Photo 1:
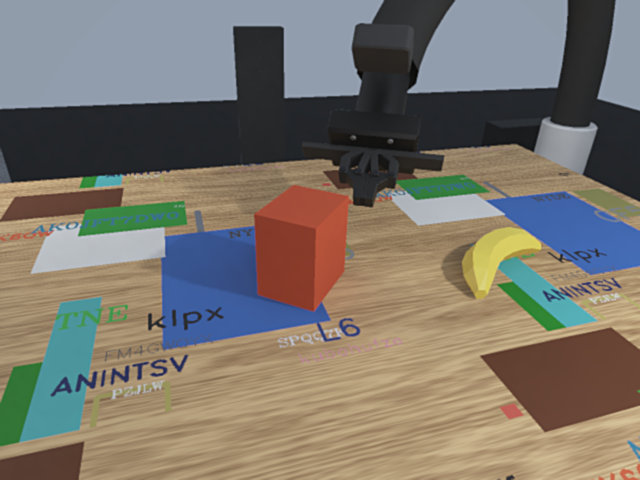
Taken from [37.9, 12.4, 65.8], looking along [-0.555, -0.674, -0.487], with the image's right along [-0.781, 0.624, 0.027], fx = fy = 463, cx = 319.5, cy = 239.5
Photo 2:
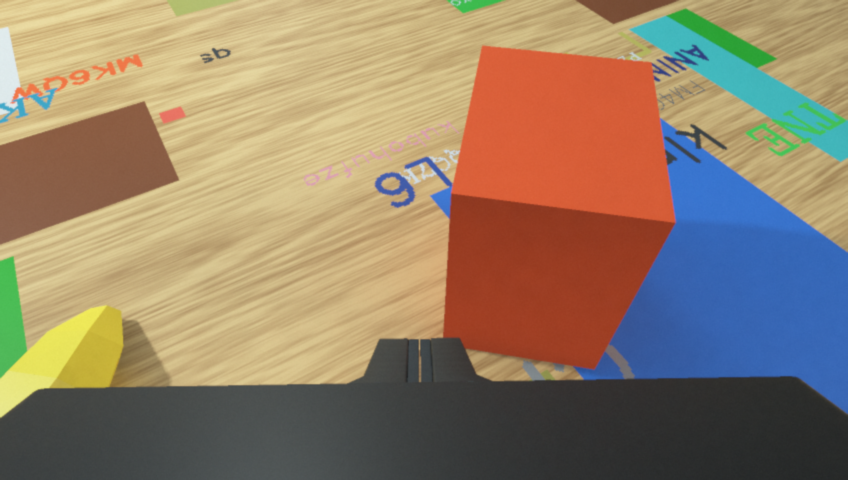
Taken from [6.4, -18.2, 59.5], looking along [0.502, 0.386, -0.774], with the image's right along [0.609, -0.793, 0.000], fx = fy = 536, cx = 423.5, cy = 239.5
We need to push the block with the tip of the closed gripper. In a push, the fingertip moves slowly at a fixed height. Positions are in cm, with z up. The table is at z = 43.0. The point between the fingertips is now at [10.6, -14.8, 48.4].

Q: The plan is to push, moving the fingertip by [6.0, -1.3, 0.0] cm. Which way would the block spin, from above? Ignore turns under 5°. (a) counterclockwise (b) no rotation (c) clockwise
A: a

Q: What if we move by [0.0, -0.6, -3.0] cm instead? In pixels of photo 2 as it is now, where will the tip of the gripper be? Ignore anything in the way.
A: [439, 433]

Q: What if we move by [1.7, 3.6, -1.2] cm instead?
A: [355, 272]

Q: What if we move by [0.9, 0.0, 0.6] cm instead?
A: [445, 327]

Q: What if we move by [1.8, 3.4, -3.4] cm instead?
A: [370, 314]

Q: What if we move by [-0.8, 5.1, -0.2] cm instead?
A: [243, 282]

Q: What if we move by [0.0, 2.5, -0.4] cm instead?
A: [341, 320]

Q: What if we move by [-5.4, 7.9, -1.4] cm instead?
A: [37, 374]

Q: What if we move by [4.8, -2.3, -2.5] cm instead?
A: [586, 328]
